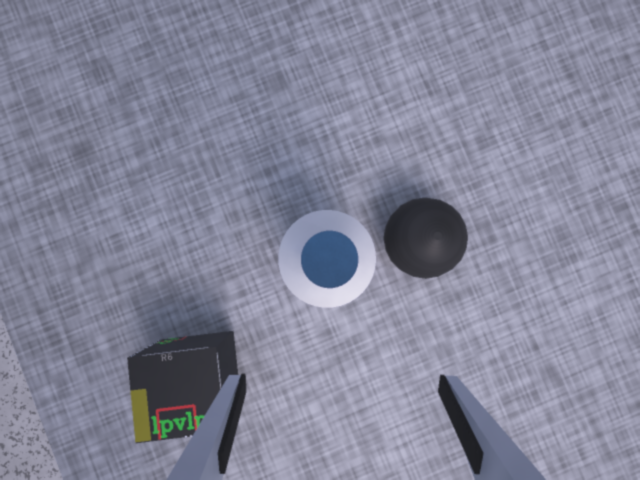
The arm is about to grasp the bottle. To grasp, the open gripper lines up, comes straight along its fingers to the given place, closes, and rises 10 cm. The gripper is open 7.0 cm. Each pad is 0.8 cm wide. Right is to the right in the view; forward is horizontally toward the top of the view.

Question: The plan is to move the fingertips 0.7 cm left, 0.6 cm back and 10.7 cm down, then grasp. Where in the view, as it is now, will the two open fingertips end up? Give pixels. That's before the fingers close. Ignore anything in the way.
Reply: (266, 335) and (373, 335)

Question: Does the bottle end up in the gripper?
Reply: No

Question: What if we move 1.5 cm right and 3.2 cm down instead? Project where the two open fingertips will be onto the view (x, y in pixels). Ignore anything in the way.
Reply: (292, 357) and (447, 358)

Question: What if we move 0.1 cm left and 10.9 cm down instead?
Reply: (276, 325) and (382, 325)
